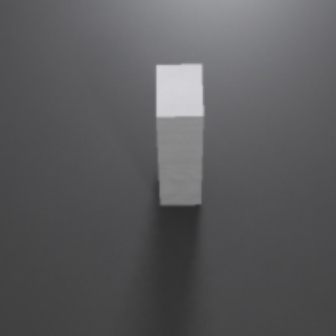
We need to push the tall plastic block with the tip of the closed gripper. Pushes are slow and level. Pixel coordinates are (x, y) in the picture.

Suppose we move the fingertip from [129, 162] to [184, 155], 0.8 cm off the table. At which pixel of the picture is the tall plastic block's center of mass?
[179, 138]

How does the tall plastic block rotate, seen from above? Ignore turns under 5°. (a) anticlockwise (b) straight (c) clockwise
c
